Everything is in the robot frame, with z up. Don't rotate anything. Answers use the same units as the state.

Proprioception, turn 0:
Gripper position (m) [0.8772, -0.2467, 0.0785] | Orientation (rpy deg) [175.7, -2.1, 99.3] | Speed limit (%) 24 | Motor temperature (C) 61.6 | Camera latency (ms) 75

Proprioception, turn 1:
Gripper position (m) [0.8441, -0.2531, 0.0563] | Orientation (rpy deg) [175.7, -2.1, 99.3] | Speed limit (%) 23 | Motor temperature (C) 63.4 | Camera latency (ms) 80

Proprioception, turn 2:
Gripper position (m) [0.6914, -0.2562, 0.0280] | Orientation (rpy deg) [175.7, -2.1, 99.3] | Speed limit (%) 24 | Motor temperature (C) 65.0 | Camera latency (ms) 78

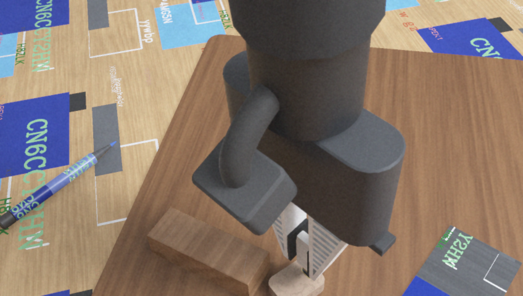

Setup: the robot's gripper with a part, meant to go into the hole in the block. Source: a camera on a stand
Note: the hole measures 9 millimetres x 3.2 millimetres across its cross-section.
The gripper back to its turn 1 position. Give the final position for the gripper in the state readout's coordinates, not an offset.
[0.8441, -0.2531, 0.0563]
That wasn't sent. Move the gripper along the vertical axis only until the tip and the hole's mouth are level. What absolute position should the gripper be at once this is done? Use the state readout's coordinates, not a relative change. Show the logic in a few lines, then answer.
Now at [0.6914, -0.2562, 0.0280]
Move by [0.0000, 0.0000, -0.0027]
x: 0.6914 + 0.0000 = 0.6914
y: -0.2562 + 0.0000 = -0.2562
z: 0.0280 - 0.0027 = 0.0253
=> [0.6914, -0.2562, 0.0253]
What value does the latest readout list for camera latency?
78 ms
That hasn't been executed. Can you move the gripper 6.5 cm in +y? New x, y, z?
[0.6914, -0.1912, 0.0280]
